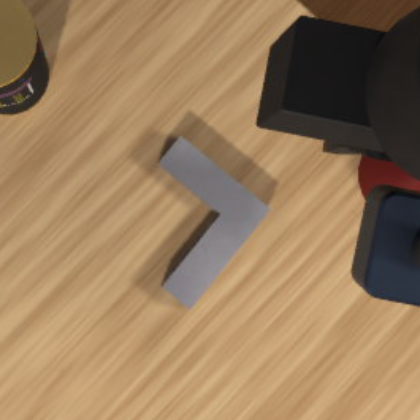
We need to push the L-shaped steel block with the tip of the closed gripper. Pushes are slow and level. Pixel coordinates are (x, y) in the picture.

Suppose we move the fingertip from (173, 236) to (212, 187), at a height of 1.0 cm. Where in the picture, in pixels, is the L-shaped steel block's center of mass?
(209, 219)

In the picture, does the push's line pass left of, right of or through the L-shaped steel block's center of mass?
Left of it

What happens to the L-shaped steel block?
It slides, and turns clockwise by about 10° (seen from above).
